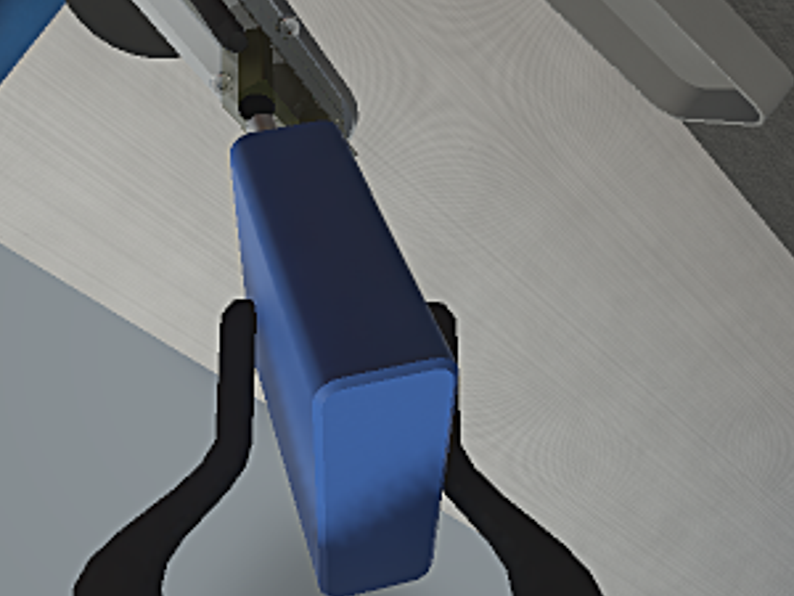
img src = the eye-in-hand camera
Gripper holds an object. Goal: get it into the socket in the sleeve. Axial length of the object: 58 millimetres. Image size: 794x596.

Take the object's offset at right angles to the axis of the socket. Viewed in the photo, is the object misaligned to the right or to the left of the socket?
Left
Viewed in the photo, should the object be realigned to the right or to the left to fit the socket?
Right
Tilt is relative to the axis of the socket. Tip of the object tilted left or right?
Left
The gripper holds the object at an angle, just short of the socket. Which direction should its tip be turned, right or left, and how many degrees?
Right, 11 degrees
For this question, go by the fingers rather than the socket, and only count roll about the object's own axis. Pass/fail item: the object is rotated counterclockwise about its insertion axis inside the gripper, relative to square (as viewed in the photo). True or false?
True
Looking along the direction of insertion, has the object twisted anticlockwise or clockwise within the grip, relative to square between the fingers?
anticlockwise
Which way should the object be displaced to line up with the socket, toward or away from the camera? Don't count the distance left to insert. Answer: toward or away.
away
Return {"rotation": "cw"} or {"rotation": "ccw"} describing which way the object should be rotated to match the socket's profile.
{"rotation": "ccw"}
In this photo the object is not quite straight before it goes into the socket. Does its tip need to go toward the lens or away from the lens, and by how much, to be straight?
Toward the lens, 7°
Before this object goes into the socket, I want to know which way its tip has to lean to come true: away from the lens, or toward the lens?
Toward the lens
